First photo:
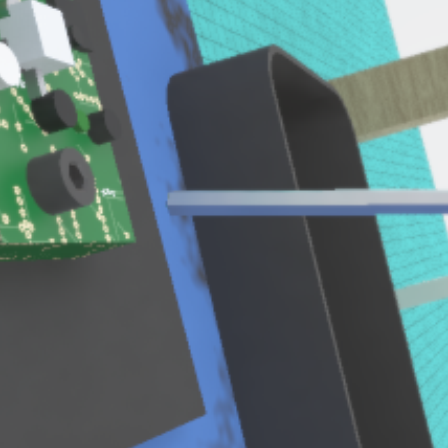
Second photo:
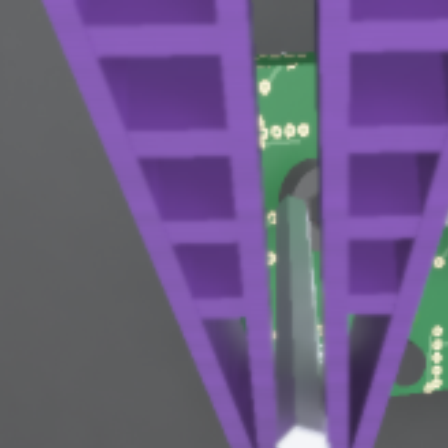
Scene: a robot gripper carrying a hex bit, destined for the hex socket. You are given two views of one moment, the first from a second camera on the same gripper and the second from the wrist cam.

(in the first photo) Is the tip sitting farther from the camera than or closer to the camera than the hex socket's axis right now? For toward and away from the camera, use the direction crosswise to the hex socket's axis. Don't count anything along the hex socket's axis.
closer

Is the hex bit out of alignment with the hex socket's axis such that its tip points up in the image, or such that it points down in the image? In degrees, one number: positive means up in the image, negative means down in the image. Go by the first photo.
15

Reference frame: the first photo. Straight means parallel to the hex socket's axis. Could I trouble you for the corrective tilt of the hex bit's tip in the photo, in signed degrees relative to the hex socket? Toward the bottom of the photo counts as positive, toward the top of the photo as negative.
+15°

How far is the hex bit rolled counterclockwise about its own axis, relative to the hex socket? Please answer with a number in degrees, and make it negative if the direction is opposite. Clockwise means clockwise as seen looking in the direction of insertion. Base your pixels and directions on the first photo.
12
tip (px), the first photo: (171, 203)
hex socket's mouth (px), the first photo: (78, 176)
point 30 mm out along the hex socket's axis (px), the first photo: (236, 130)
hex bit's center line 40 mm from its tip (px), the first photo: (401, 202)
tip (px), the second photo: (292, 214)
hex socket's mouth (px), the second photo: (326, 210)
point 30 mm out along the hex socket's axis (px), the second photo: (395, 256)
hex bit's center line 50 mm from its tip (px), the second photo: (297, 328)
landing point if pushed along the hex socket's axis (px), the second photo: (260, 190)
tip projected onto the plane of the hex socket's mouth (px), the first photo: (82, 228)
